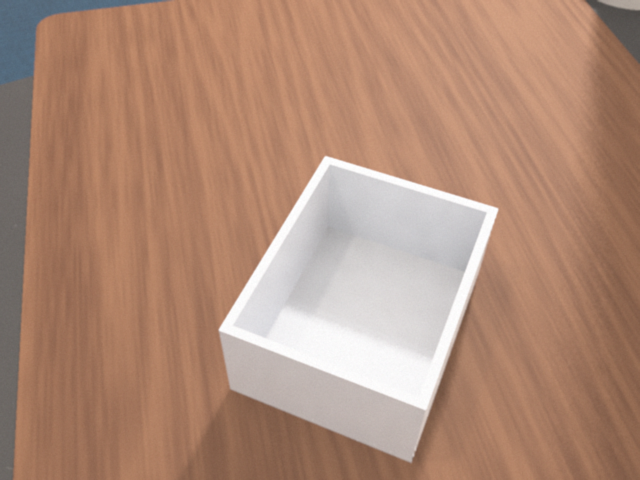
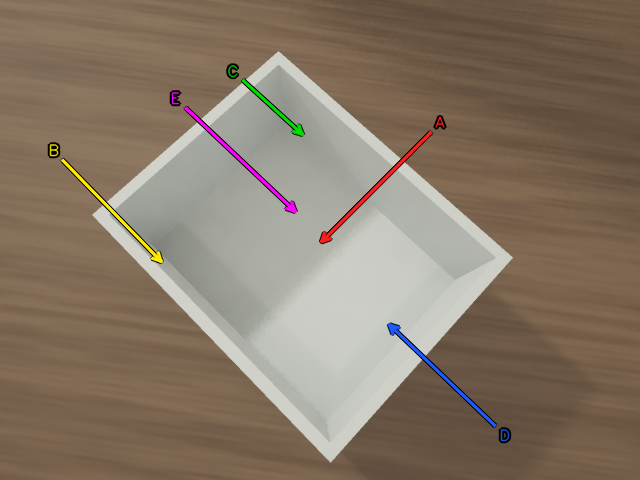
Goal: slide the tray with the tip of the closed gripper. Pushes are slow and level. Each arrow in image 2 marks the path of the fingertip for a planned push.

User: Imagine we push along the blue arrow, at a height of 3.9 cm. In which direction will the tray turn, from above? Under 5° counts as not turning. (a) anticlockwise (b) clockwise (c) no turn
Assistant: c

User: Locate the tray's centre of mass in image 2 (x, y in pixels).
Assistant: (303, 255)
